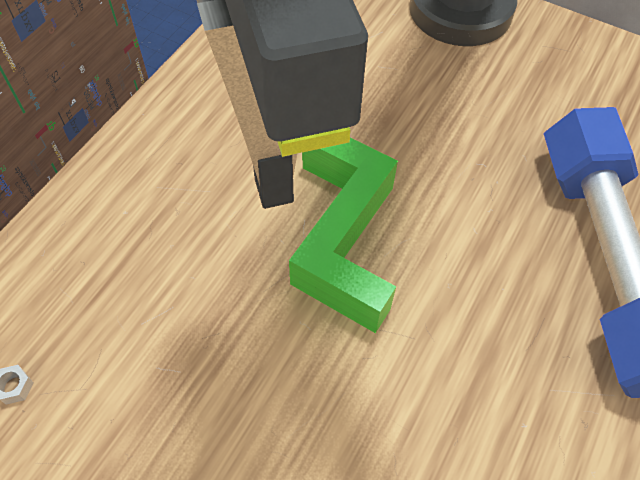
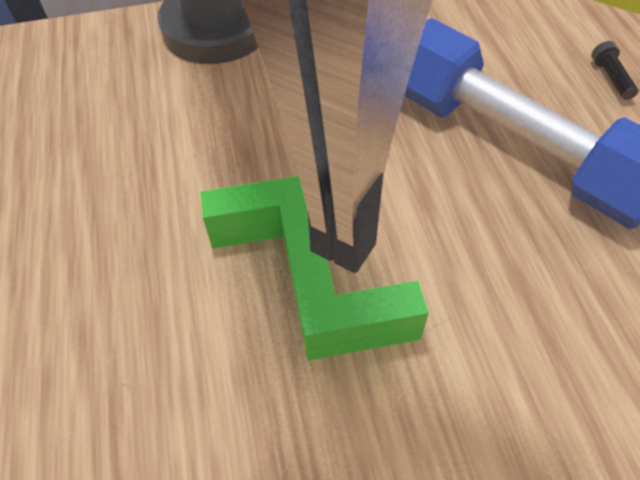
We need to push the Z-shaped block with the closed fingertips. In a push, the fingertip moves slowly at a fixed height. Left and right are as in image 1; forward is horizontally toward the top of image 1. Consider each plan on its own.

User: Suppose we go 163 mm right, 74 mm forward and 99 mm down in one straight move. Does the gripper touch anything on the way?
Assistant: No

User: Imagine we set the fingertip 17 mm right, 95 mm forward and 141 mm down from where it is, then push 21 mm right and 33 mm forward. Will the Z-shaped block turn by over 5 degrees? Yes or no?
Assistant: Yes

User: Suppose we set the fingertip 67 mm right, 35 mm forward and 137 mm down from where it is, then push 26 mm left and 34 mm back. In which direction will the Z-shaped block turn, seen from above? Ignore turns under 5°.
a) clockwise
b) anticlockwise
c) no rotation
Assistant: a

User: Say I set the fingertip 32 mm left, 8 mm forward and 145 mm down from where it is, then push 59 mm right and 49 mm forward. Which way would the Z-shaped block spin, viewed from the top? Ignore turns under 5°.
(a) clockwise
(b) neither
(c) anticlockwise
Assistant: c

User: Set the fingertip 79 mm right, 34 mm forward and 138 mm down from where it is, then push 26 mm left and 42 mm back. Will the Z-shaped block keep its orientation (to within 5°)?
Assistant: No

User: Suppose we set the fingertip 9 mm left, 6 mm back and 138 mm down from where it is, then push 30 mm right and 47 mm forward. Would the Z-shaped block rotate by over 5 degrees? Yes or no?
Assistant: No

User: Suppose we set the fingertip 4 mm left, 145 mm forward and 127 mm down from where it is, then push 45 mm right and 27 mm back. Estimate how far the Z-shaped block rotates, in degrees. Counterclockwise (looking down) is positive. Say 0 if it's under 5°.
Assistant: -18

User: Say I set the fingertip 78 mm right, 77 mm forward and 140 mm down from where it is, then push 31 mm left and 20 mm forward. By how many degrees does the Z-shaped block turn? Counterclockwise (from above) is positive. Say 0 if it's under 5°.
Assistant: 23

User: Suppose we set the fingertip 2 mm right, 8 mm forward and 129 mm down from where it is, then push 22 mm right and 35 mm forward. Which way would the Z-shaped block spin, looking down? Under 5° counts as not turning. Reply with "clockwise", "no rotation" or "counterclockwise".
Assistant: no rotation

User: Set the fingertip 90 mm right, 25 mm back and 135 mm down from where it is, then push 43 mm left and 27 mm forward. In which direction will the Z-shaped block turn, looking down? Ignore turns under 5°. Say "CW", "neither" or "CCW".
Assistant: CW

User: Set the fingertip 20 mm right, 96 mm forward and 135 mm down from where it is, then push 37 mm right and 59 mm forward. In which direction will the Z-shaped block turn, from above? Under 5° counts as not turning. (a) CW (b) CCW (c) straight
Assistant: a
